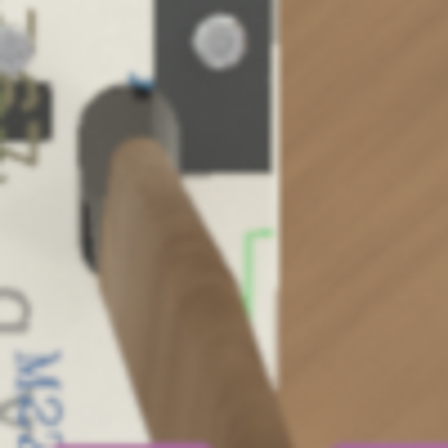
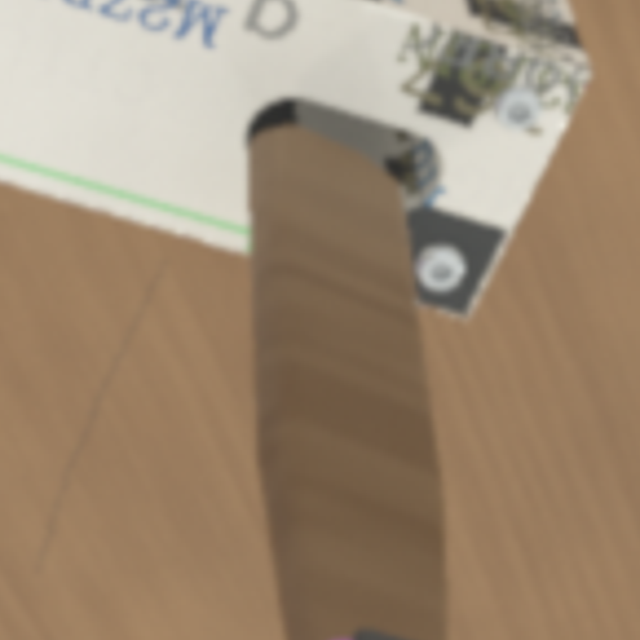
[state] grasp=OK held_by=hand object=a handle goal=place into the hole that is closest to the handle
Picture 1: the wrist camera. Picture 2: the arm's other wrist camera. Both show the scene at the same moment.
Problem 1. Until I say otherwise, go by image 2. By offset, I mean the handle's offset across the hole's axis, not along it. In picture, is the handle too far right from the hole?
No
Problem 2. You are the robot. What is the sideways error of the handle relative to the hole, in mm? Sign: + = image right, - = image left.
-2 mm
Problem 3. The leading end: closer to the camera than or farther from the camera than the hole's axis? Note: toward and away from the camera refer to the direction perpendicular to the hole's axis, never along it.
Closer
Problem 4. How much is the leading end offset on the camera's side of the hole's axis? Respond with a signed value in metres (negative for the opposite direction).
0.001
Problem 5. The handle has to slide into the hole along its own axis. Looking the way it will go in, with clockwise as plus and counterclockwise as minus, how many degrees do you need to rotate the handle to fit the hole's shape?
-8°
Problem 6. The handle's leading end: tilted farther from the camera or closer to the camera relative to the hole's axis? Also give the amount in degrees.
Closer, 3 degrees
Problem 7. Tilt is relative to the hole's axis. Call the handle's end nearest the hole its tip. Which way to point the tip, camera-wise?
Away from the camera.
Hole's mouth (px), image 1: (127, 187)
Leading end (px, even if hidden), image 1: (128, 212)
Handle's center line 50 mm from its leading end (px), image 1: (198, 376)
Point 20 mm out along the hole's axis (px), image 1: (139, 243)
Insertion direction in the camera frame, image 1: [0.04, -0.31, 0.95]
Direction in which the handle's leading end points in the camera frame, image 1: [-0.01, -0.29, 0.96]
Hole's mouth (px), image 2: (344, 155)
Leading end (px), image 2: (322, 152)
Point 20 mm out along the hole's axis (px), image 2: (358, 267)
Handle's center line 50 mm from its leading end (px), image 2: (353, 502)
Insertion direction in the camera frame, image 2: [-0.02, -0.49, 0.87]
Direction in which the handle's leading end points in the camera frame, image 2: [-0.02, -0.54, 0.84]
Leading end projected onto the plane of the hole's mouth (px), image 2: (322, 148)
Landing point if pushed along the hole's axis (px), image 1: (127, 210)
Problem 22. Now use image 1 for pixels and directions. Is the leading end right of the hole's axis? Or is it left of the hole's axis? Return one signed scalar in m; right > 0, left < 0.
0.000
